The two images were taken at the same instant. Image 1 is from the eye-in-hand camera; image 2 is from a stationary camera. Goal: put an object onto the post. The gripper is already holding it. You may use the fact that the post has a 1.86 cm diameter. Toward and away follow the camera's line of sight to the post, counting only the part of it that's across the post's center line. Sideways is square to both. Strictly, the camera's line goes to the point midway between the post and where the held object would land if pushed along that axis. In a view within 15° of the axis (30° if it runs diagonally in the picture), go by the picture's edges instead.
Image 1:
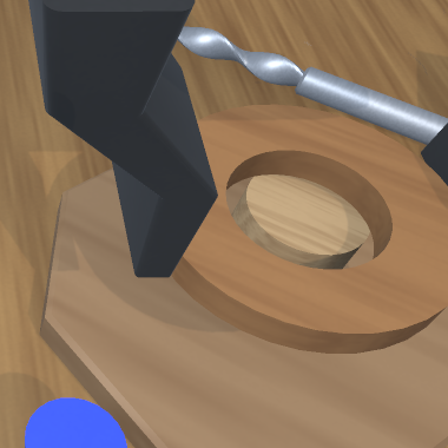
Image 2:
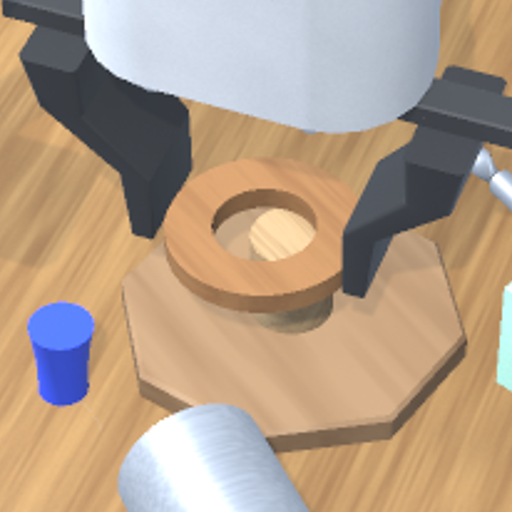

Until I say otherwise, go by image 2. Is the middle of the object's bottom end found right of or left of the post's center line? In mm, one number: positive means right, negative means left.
-6.0
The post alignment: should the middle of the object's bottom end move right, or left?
Right
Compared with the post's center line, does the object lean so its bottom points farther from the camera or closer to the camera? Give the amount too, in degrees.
1° closer
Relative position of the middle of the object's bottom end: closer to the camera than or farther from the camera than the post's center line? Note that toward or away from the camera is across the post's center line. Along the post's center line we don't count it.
Closer
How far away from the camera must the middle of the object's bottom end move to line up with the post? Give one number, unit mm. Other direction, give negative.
3.4
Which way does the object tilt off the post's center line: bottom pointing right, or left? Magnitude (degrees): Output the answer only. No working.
2° right
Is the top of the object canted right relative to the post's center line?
No
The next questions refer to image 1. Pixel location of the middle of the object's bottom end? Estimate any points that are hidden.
[292, 230]
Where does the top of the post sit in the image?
[307, 207]
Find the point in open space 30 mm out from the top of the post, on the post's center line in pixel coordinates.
[414, 50]
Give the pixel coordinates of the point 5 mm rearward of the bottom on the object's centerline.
[306, 208]
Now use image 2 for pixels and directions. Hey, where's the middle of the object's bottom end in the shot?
[265, 243]
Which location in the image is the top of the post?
[292, 235]
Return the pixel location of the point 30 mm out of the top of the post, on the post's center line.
[295, 132]
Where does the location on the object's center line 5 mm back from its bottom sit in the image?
[264, 226]
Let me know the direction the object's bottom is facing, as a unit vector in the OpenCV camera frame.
[0.01, 0.79, 0.62]
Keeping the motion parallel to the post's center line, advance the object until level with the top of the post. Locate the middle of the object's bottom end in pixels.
[265, 246]
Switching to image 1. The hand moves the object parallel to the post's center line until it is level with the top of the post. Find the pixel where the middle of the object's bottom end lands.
[290, 233]
